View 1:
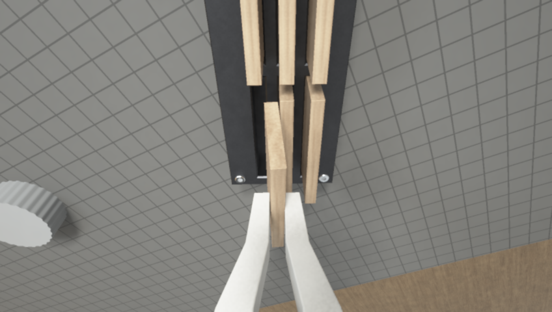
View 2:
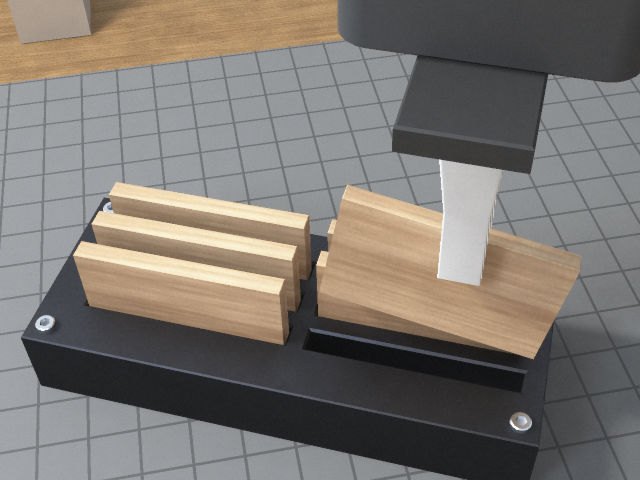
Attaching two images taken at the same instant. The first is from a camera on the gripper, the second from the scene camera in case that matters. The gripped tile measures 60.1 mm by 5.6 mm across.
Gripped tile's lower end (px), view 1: [271, 151]
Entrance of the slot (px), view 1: [261, 133]
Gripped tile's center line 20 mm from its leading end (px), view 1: [275, 184]
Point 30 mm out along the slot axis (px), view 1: [258, 172]
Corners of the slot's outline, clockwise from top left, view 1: [250, 77], [264, 77], [269, 177], [257, 177]
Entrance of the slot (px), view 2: [413, 359]
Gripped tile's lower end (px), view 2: [426, 318]
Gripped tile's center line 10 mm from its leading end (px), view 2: [436, 294]
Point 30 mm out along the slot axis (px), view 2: [419, 290]
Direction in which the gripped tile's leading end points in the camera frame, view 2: [-0.16, 0.69, 0.70]
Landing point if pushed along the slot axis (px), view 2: [424, 345]
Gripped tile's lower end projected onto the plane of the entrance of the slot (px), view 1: [271, 136]
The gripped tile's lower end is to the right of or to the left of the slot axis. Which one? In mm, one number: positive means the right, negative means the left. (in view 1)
+5.6
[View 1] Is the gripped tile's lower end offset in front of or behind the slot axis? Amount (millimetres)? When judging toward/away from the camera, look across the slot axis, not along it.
1.6 mm behind
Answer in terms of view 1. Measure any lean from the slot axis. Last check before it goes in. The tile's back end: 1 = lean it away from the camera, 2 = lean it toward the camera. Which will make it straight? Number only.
2
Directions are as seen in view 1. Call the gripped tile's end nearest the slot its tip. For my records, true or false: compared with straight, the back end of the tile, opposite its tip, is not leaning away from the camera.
False
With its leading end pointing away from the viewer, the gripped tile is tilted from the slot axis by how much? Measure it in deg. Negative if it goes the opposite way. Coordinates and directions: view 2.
-3.3
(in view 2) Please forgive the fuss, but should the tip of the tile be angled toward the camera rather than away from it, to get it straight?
No
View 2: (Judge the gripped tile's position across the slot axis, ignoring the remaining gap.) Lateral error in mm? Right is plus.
2.6 mm
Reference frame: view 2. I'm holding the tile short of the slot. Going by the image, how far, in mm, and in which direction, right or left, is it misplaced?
2.6 mm, right
